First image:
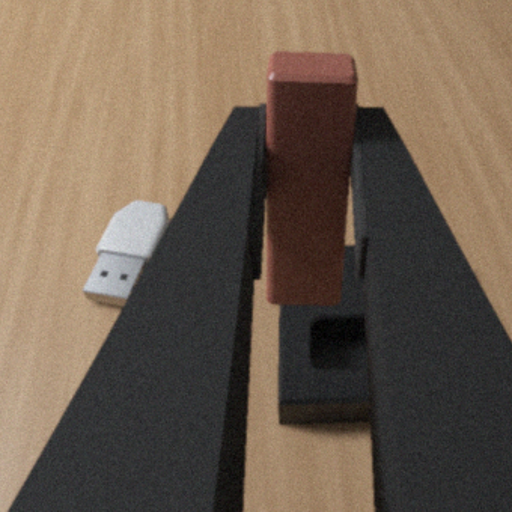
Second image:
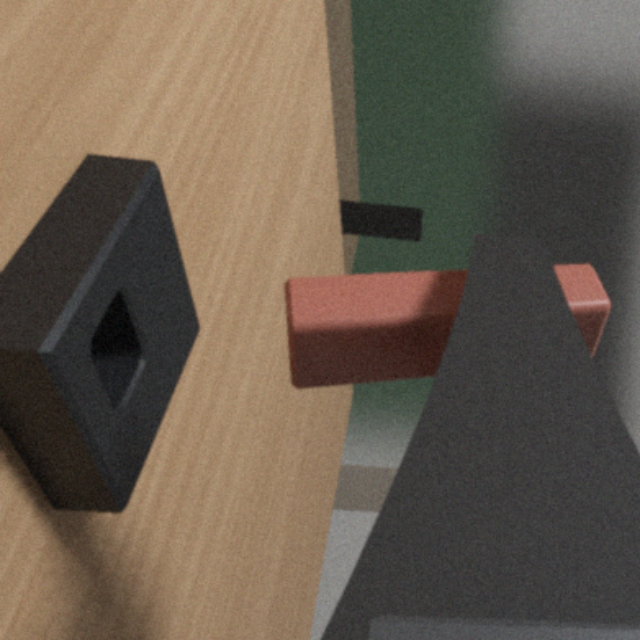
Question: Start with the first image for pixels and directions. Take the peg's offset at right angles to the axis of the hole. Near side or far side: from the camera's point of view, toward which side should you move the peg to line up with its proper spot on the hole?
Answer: Far side
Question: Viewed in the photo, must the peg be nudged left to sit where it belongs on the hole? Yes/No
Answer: No
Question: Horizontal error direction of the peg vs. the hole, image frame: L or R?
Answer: L
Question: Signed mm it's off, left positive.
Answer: 9.8 mm
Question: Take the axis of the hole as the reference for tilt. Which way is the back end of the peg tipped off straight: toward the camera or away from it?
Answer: The back end is tipped away from the camera.
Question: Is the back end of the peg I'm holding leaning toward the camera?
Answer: No.
